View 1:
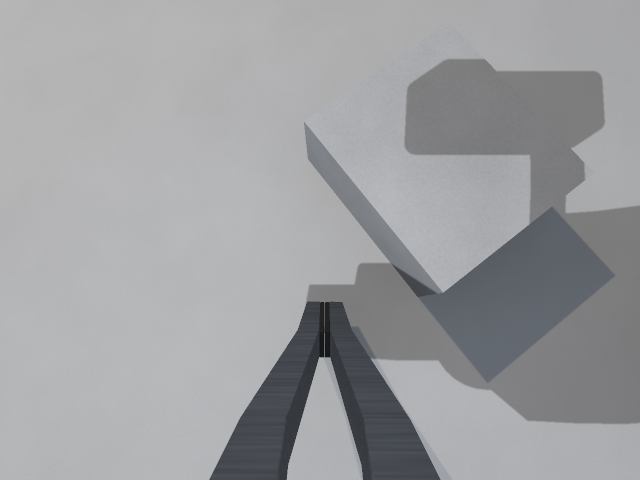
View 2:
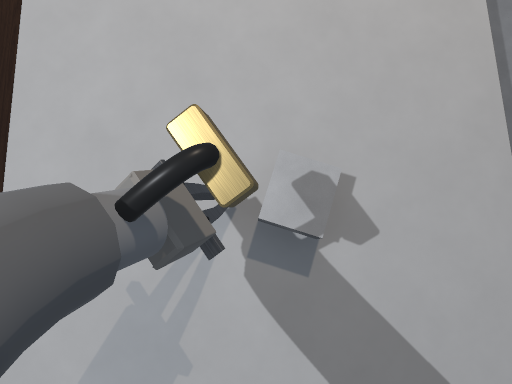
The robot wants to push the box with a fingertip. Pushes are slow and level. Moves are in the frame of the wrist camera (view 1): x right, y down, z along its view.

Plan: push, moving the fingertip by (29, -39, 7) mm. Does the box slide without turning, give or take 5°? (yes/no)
yes

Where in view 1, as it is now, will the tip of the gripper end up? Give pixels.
(402, 206)

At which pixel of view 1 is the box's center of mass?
(432, 165)

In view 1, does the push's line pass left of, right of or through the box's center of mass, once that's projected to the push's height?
Through it
